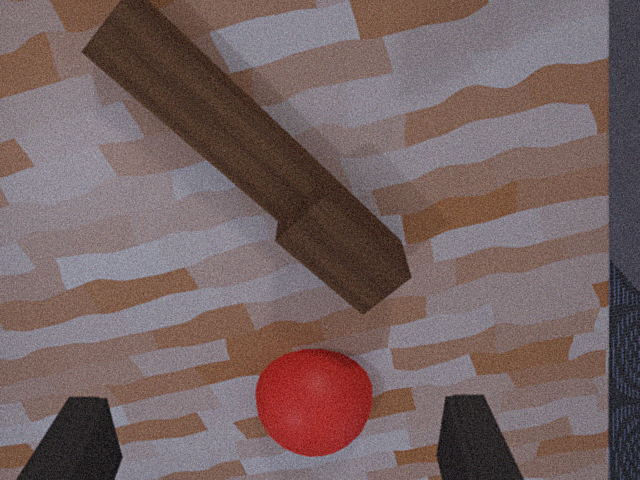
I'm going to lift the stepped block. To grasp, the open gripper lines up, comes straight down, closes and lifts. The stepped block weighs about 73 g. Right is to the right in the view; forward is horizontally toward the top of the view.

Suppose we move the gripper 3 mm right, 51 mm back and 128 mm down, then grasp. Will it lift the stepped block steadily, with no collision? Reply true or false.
false

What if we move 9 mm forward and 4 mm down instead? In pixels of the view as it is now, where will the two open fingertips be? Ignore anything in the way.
[114, 391] and [441, 389]

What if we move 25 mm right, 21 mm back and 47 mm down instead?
[240, 363] and [477, 362]
